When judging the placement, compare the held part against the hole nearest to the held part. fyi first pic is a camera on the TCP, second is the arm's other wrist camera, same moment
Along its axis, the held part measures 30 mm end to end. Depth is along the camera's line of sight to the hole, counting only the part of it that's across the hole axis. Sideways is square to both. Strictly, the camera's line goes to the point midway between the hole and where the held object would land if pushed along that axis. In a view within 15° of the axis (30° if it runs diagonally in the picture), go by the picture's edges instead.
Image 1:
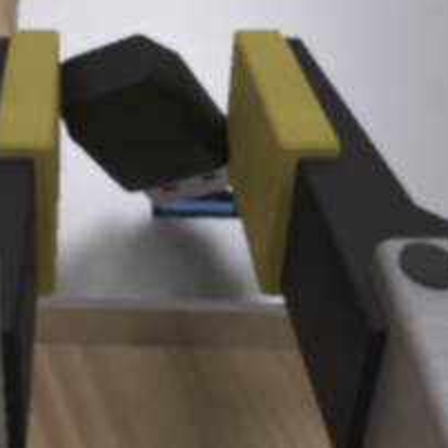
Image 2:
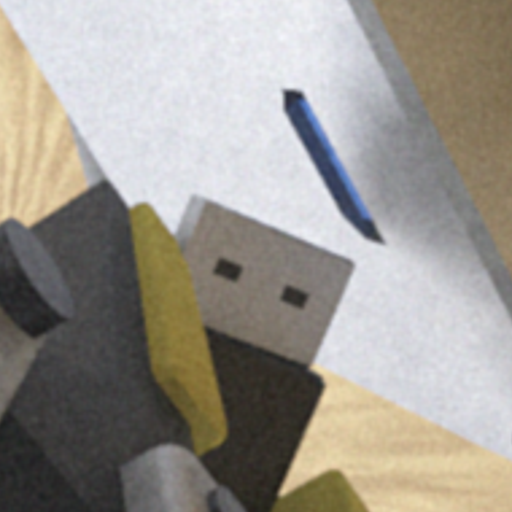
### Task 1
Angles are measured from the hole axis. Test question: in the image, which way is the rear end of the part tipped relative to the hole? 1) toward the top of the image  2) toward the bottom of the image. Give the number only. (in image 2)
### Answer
2
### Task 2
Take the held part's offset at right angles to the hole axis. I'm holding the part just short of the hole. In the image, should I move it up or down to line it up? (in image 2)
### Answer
up
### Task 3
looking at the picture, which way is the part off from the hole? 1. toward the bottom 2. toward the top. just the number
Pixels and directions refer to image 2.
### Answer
1
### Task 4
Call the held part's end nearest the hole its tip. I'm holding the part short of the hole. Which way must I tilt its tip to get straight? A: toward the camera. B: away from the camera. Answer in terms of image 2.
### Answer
B
